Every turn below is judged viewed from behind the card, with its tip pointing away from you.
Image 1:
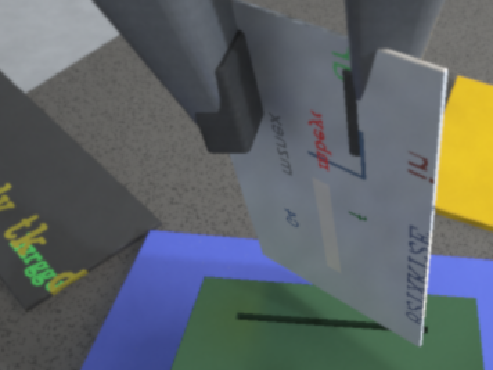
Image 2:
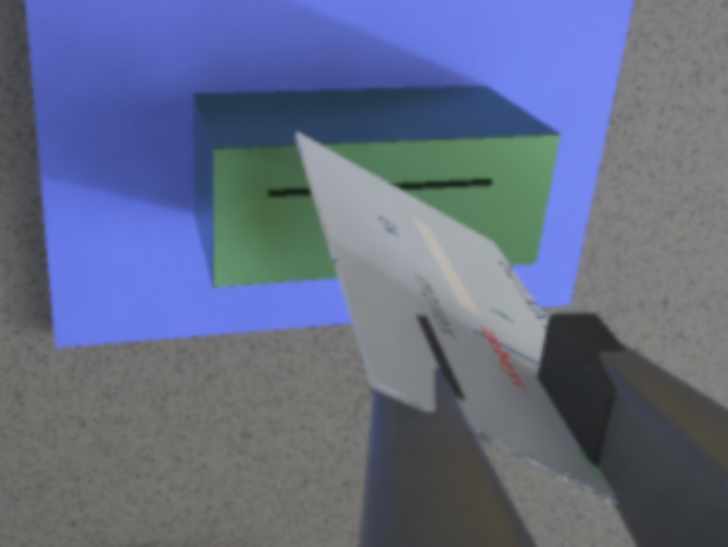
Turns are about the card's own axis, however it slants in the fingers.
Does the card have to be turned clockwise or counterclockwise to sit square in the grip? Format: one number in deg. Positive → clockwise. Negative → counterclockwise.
-29.8

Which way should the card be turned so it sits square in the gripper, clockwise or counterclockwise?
Counterclockwise
